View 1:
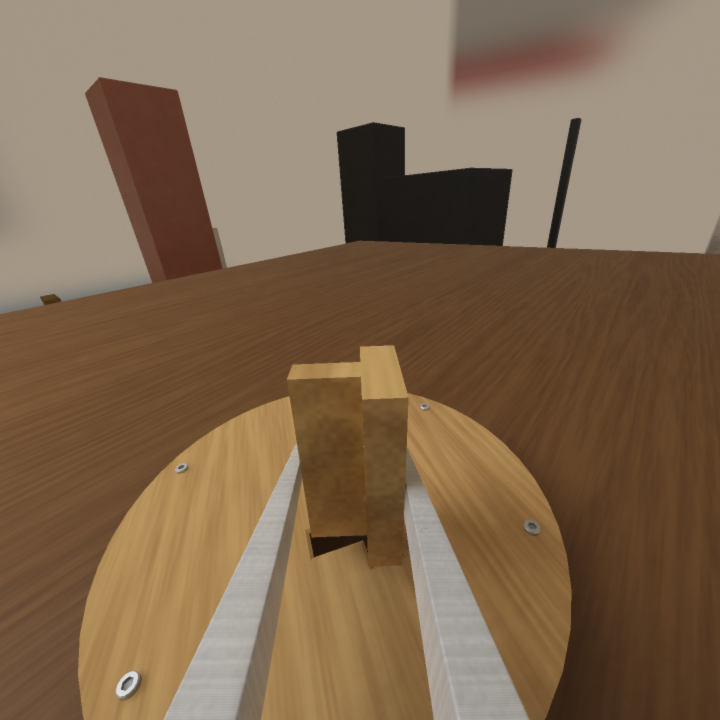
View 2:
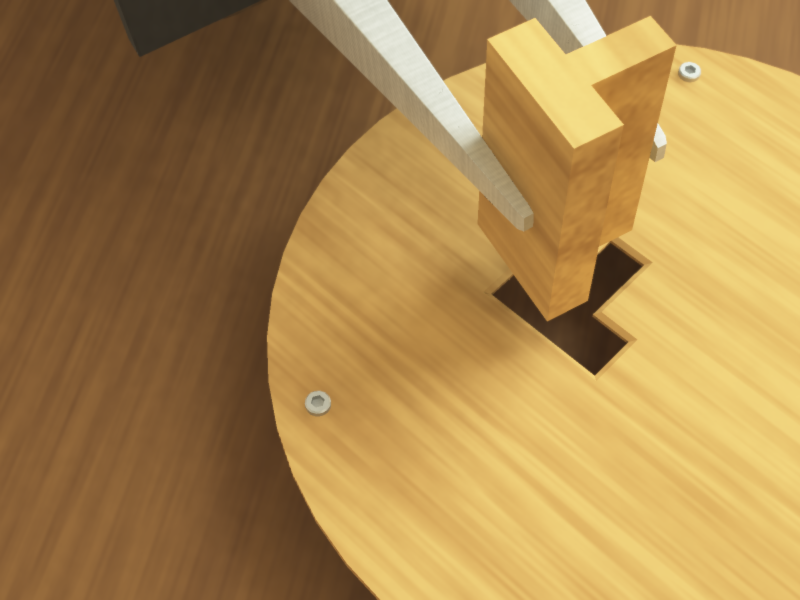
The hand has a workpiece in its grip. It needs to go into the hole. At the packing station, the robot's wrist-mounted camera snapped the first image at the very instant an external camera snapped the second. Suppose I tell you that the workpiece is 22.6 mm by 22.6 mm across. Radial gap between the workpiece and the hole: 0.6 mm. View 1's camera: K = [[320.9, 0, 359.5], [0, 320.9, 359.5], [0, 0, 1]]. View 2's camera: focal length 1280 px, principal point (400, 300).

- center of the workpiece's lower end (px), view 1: (354, 524)
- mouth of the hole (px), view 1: (350, 530)
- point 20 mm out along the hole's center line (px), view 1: (345, 481)
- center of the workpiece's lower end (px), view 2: (567, 243)
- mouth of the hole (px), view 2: (586, 290)
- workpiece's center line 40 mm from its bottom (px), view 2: (591, 94)
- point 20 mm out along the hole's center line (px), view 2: (600, 225)
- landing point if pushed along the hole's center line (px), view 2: (561, 273)
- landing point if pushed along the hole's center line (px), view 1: (357, 546)
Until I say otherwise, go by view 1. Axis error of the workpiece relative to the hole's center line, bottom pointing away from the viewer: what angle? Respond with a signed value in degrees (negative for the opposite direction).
0
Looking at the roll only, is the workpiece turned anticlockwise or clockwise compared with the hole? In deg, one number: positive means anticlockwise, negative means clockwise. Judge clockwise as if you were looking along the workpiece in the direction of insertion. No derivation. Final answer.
-17
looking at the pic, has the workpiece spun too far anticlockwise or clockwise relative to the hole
clockwise
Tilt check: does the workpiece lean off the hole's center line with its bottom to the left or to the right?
left
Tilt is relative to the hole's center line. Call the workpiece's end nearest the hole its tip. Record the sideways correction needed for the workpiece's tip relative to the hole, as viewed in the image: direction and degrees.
Right, 2°
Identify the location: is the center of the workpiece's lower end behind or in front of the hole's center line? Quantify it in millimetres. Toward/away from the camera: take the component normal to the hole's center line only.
in front, 5.3 mm
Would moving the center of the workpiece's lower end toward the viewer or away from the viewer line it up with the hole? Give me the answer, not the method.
away
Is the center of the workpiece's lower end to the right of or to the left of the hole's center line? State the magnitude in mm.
right, 1.3 mm
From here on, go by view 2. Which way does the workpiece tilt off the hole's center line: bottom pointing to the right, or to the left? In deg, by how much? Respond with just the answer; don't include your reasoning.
right, 1°
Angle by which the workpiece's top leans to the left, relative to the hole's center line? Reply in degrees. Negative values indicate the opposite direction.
1
